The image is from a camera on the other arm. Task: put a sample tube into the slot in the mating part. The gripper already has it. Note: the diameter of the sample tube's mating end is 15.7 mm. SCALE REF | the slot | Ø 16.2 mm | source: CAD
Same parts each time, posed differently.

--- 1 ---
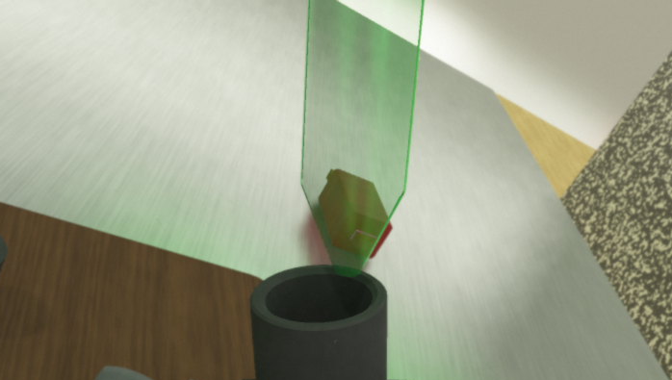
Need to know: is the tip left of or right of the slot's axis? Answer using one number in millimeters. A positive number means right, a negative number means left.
4
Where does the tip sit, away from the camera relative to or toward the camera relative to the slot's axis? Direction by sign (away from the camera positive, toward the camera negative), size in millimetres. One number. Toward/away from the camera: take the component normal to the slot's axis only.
4
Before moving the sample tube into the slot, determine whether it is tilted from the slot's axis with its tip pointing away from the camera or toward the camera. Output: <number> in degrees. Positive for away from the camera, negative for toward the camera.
-1

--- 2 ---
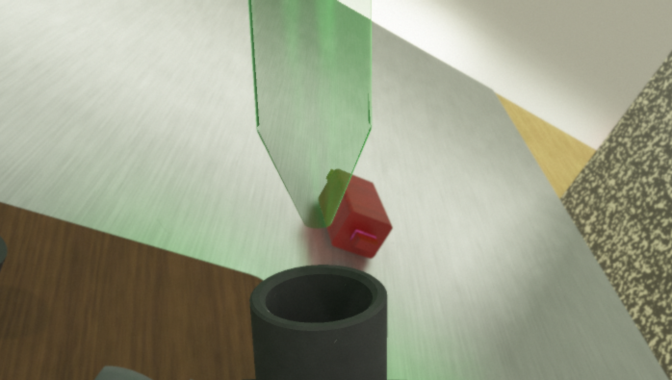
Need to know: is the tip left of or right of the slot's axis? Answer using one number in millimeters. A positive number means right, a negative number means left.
0
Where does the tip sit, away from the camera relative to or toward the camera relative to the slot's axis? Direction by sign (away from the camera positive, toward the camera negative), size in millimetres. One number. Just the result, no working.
0
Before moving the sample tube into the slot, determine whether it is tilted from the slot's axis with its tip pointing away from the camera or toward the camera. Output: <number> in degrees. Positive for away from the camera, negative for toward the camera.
0

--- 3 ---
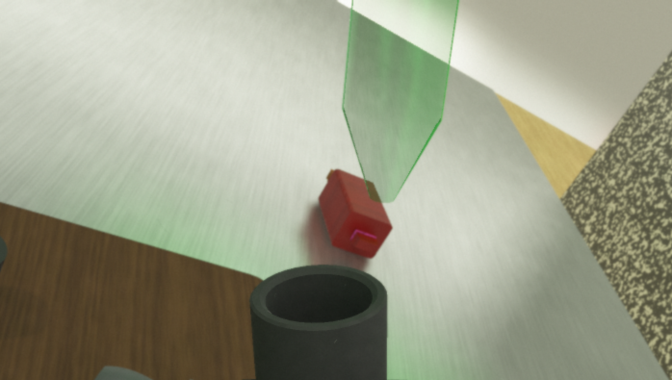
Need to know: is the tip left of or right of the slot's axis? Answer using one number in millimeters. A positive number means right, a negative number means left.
10
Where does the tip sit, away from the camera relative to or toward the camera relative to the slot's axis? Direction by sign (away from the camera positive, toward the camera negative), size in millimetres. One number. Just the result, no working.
12
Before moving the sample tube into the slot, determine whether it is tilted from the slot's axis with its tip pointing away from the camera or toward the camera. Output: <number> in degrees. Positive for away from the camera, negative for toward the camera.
-2

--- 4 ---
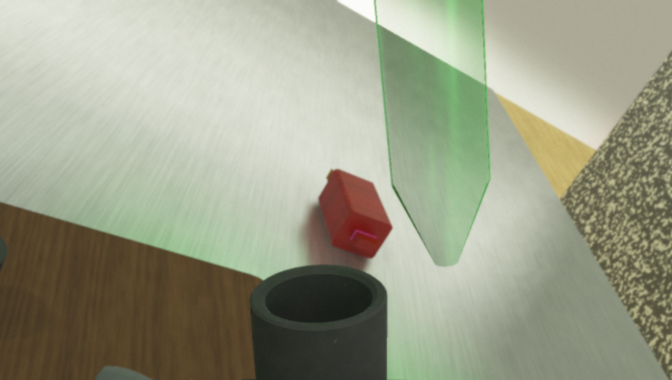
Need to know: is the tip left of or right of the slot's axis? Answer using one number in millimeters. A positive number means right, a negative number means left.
20
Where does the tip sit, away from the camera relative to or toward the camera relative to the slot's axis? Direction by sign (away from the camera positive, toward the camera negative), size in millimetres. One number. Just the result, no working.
11
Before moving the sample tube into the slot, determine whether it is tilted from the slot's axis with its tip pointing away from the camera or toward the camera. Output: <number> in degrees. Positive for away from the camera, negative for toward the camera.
-2

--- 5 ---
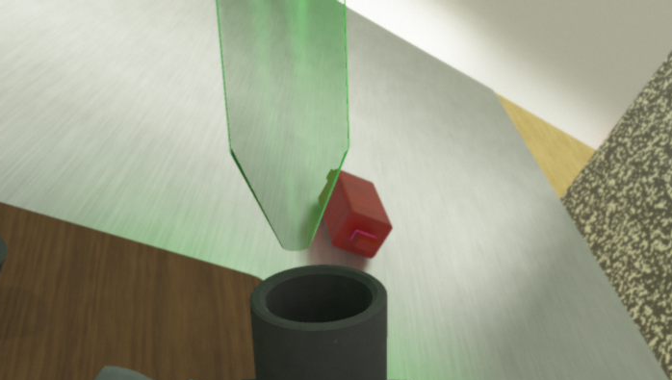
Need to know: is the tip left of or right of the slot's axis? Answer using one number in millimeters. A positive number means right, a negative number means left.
-3
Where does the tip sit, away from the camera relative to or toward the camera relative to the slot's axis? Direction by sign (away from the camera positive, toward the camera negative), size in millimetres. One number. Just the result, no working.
-5
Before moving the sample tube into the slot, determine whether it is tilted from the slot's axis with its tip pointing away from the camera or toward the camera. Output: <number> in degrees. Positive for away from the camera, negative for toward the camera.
-1

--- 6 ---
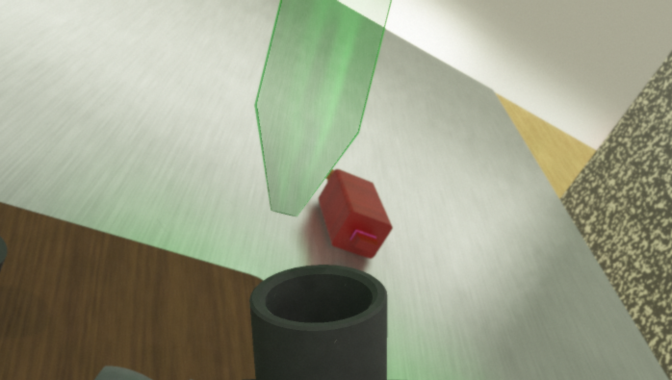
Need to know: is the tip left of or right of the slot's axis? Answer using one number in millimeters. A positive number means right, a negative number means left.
-5
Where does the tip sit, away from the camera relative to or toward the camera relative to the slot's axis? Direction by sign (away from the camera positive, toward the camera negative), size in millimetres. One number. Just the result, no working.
2
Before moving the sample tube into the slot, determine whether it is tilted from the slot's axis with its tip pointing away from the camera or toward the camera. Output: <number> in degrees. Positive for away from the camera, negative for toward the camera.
-20

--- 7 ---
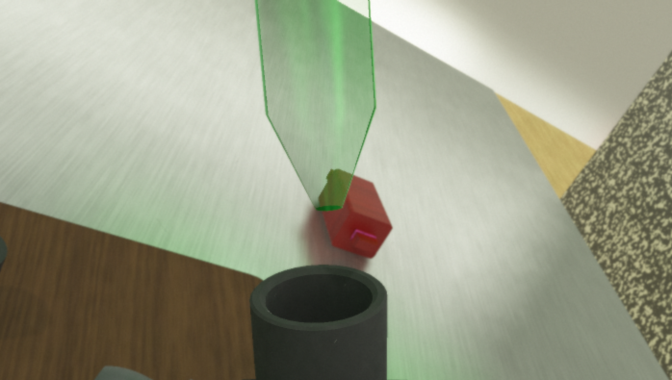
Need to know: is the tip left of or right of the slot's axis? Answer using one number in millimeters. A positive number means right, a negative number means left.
2
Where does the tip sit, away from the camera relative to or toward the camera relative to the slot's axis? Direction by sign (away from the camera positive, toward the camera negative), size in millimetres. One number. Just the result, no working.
2
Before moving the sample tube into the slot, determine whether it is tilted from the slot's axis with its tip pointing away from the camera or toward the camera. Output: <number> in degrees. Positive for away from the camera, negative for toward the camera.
-10
